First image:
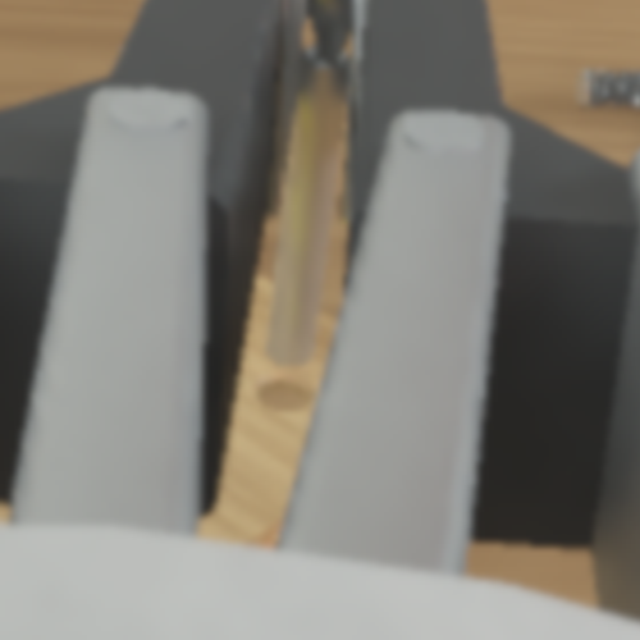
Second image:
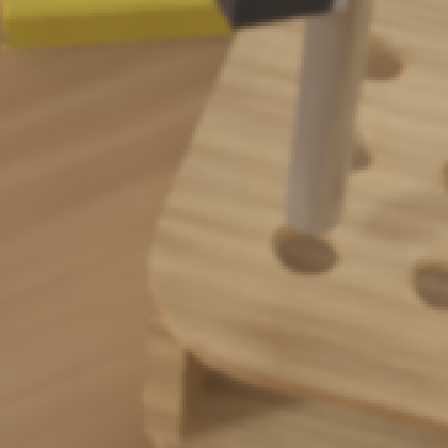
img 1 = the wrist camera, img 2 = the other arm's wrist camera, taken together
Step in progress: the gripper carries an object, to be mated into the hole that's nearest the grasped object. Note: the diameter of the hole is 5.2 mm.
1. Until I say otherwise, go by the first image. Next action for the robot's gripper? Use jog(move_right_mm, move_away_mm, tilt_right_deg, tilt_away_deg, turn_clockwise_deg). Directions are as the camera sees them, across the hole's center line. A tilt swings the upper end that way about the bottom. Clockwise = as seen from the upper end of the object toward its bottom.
jog(-0.1, -0.2, 0, 0, 0)
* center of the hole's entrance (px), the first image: (283, 392)
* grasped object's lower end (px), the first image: (289, 356)
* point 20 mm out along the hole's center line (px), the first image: (305, 214)
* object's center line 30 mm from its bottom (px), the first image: (323, 77)
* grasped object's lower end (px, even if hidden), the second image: (312, 216)
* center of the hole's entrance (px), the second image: (309, 246)
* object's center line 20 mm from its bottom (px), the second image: (336, 32)
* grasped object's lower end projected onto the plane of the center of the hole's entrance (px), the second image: (308, 249)
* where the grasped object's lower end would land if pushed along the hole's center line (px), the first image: (284, 391)
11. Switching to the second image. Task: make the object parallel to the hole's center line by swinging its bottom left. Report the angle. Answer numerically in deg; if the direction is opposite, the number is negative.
0
